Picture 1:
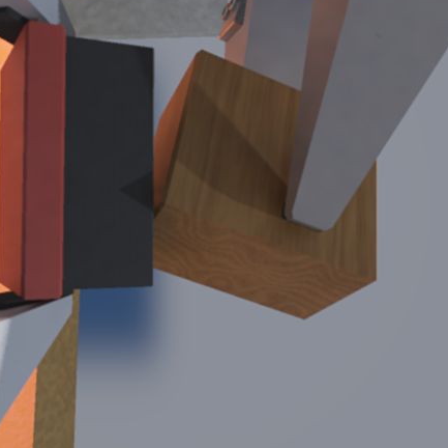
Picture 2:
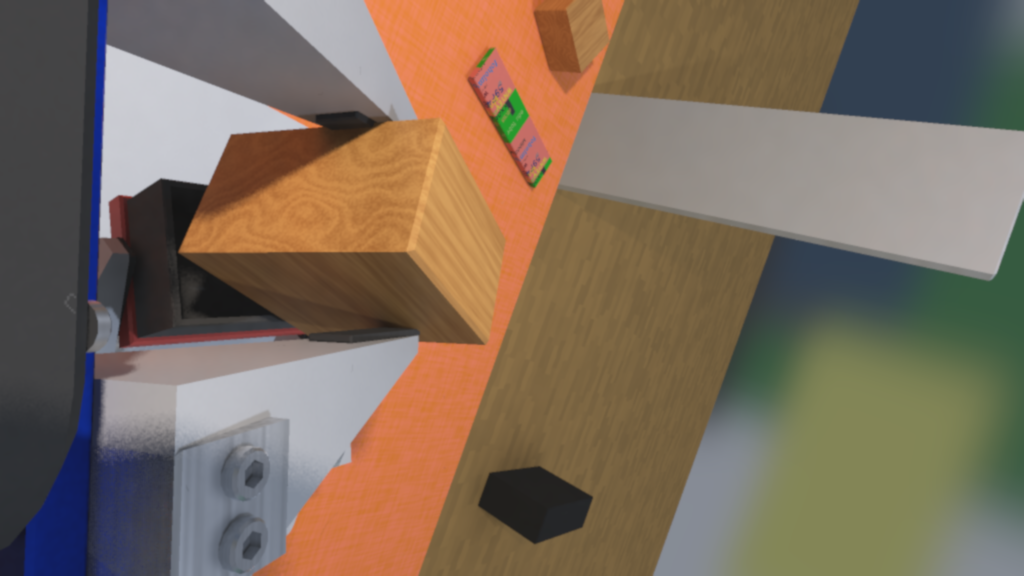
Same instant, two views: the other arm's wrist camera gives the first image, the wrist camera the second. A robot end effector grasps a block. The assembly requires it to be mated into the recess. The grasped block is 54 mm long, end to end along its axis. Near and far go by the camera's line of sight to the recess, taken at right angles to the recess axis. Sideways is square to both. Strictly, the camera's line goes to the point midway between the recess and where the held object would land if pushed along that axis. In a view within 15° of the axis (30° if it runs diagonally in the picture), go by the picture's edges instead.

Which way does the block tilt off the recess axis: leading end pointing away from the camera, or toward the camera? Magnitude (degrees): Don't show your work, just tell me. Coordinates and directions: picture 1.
away, 13°
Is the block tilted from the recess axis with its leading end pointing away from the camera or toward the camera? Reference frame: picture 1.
away
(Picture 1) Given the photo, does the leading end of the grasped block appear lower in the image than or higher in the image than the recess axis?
higher
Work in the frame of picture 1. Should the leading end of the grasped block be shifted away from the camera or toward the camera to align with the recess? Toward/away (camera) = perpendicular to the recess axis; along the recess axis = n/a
toward
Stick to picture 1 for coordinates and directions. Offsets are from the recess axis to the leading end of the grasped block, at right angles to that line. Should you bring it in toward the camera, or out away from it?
In toward the camera
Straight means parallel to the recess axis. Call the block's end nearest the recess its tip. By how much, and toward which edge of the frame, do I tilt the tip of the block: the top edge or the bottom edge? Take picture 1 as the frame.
17° toward the bottom edge
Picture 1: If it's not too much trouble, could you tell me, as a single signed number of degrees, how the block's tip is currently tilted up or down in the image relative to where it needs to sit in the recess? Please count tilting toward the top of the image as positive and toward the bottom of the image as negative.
+17°
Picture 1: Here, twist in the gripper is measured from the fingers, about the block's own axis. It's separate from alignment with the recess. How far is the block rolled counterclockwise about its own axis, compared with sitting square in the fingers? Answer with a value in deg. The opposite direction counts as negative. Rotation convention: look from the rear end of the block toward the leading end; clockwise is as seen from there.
-24
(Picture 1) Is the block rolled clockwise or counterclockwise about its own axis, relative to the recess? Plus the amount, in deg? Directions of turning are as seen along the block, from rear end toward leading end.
clockwise, 24°
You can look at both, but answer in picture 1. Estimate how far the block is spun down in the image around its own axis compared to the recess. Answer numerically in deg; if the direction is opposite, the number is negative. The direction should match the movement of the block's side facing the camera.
-24
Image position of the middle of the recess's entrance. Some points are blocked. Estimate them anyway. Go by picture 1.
(127, 173)
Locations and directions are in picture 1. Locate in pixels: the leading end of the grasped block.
(160, 152)
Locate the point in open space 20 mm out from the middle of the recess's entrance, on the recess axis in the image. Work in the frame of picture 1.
(199, 176)
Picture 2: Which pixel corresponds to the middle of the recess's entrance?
(272, 256)
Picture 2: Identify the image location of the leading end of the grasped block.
(271, 245)
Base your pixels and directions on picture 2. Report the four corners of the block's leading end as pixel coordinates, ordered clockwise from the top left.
(228, 140), (334, 241), (306, 332), (180, 250)
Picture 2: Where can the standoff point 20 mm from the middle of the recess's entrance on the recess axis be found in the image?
(316, 239)
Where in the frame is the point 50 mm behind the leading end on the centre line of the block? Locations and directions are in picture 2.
(454, 244)
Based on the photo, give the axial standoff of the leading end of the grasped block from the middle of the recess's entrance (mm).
9.0 mm
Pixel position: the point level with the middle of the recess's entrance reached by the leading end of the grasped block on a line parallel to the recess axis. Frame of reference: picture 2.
(252, 253)
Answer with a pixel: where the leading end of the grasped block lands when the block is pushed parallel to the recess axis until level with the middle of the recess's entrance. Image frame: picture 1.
(126, 150)
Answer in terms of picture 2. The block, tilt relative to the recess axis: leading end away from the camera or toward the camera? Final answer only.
toward
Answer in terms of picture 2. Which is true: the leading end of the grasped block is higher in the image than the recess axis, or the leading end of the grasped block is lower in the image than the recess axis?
higher
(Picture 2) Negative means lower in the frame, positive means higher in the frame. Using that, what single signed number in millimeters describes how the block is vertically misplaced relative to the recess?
+2.7 mm
